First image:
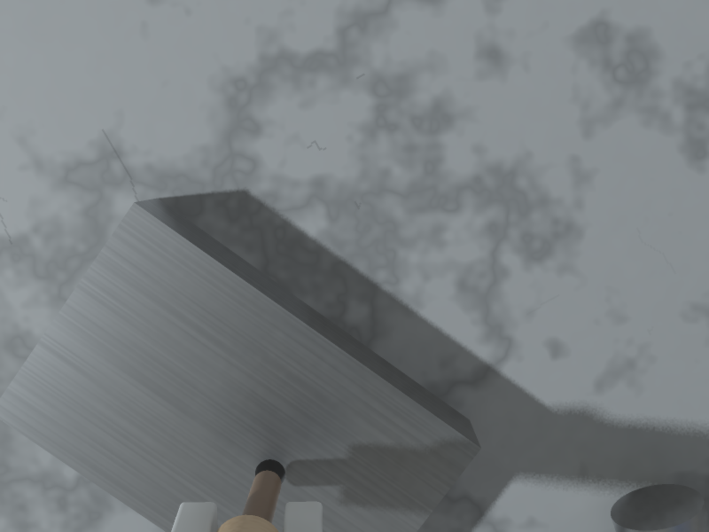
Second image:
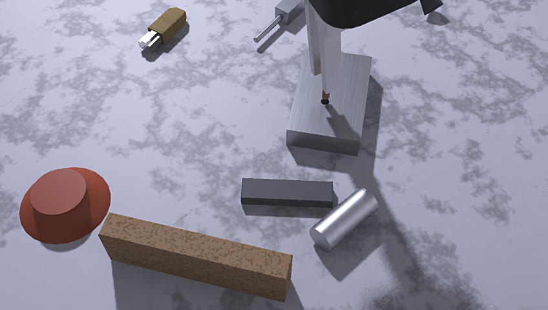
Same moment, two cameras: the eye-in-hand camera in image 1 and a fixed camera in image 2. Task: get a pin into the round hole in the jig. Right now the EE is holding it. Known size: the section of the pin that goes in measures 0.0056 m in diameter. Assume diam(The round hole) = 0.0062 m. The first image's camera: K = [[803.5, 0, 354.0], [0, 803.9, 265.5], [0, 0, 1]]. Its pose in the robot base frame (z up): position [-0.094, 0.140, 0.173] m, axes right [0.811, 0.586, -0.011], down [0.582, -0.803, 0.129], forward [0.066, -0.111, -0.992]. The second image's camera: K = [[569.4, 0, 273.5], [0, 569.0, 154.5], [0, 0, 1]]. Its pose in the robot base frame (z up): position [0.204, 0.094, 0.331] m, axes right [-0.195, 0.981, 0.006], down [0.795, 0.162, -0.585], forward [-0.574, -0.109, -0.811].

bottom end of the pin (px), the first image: (267, 484)
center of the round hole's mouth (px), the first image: (270, 474)
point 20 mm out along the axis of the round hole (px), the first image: (257, 517)
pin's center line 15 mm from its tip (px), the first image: (257, 517)
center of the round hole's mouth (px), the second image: (325, 101)
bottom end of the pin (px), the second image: (325, 96)
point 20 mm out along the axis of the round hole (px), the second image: (327, 82)
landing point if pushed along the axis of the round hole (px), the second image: (325, 101)
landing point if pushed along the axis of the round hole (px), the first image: (270, 473)
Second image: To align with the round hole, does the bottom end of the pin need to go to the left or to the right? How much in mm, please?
0 mm
